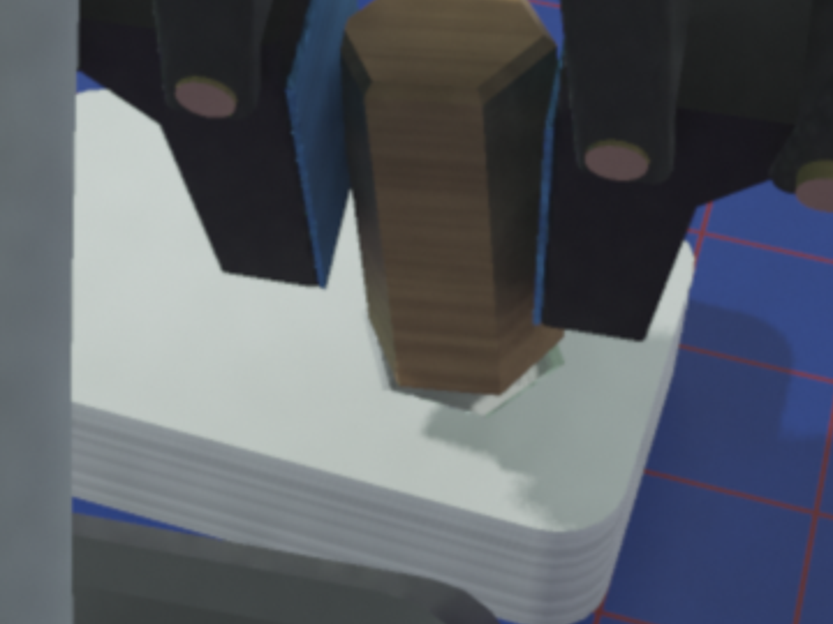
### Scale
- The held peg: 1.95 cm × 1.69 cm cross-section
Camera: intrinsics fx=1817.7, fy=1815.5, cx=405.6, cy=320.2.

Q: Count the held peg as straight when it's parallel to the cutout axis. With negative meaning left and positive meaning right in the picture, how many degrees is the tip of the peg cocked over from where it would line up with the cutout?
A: 6°

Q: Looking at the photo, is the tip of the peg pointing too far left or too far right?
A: It's pointing too far right.

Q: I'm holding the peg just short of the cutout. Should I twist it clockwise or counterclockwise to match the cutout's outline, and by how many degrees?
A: Clockwise, 6 degrees.

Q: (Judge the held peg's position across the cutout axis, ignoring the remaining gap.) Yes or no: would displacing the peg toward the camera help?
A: No
